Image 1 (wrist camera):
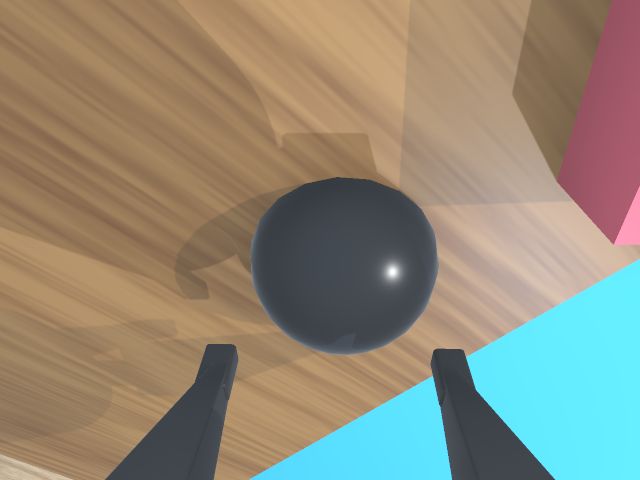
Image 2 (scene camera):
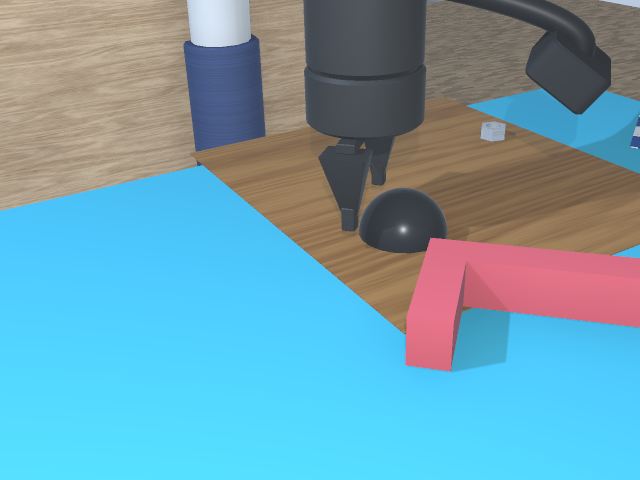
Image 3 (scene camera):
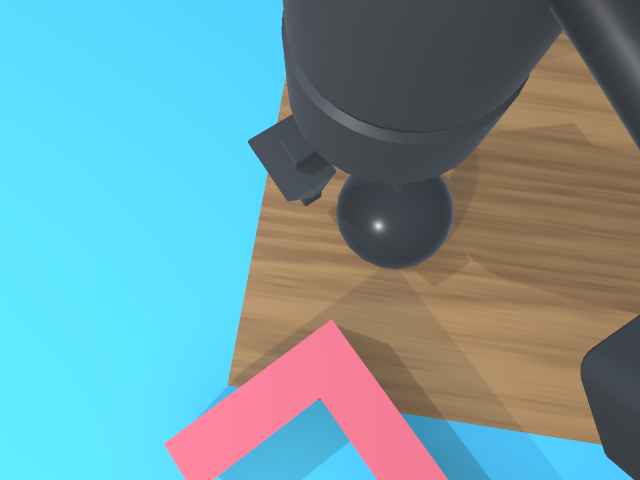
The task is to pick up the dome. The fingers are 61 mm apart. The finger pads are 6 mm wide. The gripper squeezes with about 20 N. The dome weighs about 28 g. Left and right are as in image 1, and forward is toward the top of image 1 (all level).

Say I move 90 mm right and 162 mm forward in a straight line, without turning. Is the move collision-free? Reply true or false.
false
